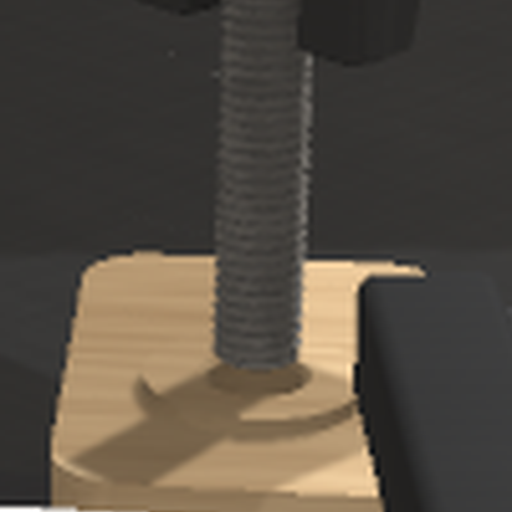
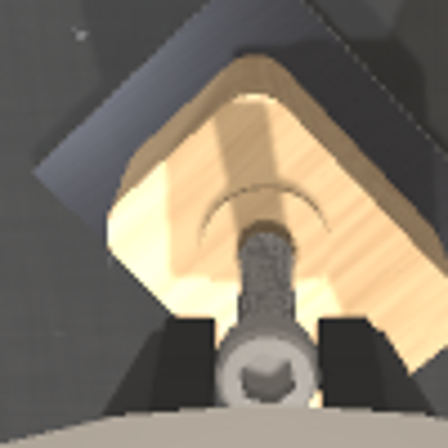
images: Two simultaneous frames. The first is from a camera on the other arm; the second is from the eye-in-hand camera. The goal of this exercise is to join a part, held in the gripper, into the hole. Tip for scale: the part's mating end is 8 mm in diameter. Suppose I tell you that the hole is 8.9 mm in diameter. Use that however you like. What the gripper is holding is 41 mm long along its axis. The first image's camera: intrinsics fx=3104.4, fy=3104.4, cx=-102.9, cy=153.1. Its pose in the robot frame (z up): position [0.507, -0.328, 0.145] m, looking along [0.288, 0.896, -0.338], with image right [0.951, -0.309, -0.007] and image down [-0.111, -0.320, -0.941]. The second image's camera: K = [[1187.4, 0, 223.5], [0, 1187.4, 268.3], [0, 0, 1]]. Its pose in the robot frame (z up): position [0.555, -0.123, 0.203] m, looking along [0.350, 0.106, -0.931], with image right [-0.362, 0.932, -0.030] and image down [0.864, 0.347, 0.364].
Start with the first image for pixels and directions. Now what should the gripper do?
It's lined up and straight, so guide it straight in.
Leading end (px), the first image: [256, 353]
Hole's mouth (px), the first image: [254, 373]
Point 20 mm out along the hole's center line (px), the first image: [261, 159]
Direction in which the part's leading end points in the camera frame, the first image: [0.01, 0.94, 0.34]
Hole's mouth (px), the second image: [265, 250]
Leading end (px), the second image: [266, 256]
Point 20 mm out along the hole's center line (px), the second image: [265, 302]
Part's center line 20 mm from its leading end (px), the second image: [266, 309]
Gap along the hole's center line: 2 mm
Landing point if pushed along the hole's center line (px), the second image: [266, 252]
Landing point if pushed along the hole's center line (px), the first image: [255, 371]
